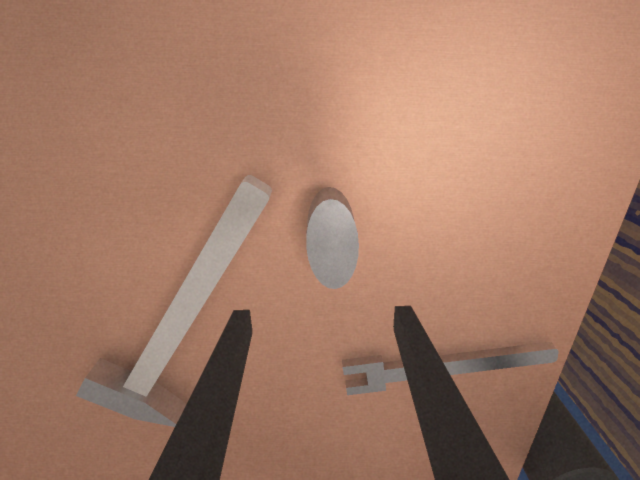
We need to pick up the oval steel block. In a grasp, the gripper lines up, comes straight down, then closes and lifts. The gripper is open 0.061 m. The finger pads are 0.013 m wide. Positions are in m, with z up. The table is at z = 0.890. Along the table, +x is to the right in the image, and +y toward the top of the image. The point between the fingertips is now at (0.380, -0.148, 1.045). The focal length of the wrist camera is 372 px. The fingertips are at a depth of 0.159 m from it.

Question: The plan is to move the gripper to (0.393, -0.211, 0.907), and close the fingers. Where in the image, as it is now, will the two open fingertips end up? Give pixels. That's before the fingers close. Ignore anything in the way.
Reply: (297, 280) and (370, 278)

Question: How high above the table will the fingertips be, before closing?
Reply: 0.017 m

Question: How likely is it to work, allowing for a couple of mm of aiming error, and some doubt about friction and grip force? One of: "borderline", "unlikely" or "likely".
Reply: unlikely

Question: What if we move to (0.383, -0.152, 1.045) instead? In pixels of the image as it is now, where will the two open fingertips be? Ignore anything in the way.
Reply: (258, 326) and (399, 323)

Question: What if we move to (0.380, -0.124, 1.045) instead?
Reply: (246, 271) and (398, 267)
